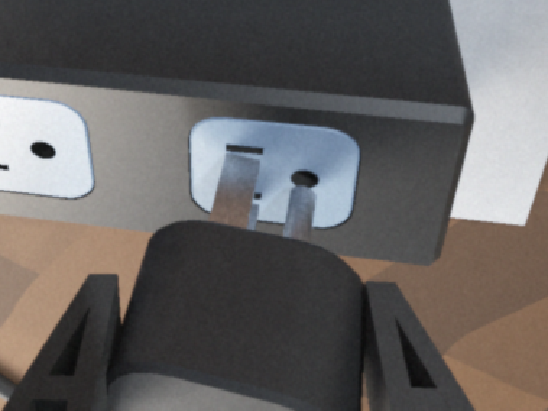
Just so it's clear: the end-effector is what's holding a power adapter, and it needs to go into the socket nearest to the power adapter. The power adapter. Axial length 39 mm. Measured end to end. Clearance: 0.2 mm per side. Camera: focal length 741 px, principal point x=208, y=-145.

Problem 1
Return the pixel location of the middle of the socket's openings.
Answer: x=272, y=175
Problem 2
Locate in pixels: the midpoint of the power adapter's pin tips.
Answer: x=271, y=186
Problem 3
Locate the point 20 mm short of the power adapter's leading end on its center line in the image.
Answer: x=250, y=295
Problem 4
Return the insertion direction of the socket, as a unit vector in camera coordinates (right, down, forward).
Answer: [0.13, -0.50, 0.86]
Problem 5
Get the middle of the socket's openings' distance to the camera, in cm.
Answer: 14.7 cm
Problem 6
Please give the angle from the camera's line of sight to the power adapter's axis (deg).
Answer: 55°
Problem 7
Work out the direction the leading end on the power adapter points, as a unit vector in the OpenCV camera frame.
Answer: [0.23, -0.50, 0.84]
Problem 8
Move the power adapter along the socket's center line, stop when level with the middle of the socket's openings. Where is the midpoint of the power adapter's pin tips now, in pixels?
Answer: x=271, y=181
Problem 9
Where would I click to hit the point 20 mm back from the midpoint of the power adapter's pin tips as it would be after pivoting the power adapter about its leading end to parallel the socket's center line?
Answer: x=263, y=297
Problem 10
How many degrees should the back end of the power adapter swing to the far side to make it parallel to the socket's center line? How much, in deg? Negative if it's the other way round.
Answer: 0
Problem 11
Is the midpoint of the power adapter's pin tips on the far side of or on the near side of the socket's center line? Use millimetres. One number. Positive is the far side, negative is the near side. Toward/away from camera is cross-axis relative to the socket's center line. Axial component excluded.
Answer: +1.5
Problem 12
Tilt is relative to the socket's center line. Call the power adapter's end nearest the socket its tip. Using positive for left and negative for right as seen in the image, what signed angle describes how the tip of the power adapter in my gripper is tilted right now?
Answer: -6°
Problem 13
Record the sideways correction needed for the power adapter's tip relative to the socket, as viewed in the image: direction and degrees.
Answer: Left, 6°
